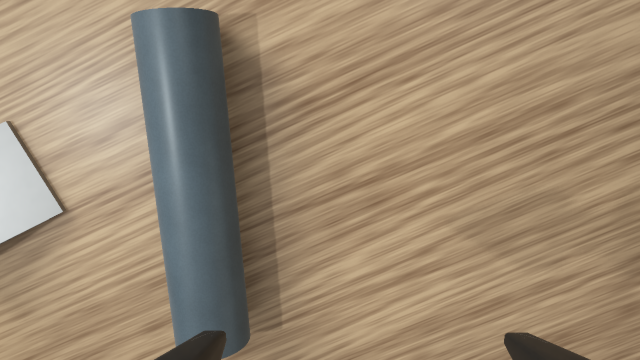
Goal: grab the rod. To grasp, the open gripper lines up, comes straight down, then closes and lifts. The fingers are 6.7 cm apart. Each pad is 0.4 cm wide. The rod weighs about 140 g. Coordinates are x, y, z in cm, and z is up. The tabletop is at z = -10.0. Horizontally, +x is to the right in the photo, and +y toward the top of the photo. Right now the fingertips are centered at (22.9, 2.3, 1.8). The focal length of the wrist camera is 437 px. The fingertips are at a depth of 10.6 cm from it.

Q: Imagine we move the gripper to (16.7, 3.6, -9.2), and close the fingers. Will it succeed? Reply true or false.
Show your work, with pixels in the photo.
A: Open fingertips: (146, 189) and (284, 189)
Their height above the table: 0.8 cm
Way in: clear.
The fingers overlap it by 2.8 cm from their tips.
Width at the pads: 3.5 cm
Once gripped, the pads press on it head-on.
Weight: about 140 g
Center of mass: (196, 189), 0.2 cm horizontally from the middle of where it's gripped
The pads can hold that.
Answer: true

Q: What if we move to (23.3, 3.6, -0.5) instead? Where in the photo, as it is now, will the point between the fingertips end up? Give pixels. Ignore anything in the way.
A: (371, 254)
